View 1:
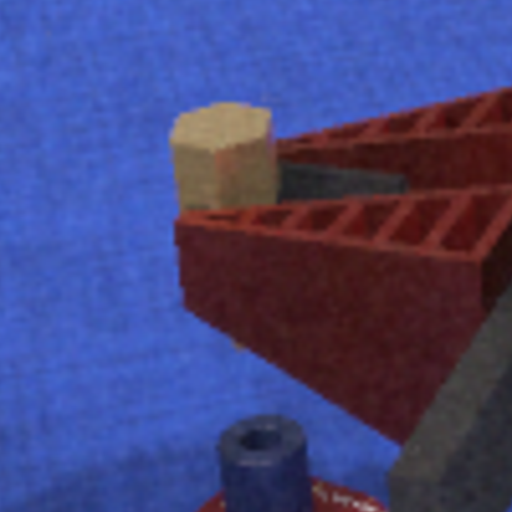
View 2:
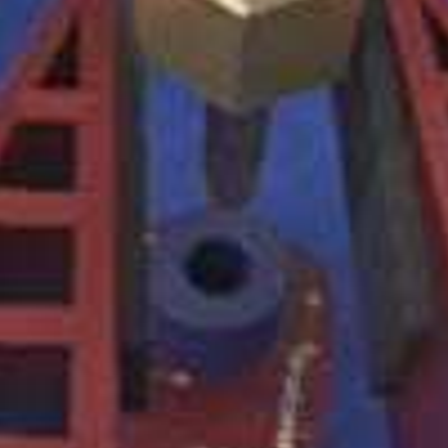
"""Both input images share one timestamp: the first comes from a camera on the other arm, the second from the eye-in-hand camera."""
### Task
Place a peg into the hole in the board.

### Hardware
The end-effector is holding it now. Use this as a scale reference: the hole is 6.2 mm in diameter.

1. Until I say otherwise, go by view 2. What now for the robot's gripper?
It's lined up and straight, so push it straight in.
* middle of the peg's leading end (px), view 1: [249, 343]
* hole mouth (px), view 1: [260, 437]
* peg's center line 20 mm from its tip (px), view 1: [233, 224]
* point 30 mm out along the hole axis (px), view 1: [238, 265]
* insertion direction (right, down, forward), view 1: [0.06, 0.92, 0.40]
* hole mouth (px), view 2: [219, 265]
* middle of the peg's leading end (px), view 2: [228, 186]
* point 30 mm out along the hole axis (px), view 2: [239, 104]
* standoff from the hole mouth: 16.9 mm
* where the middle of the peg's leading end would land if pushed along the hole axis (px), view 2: [218, 267]
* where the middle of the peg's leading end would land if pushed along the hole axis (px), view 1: [261, 438]
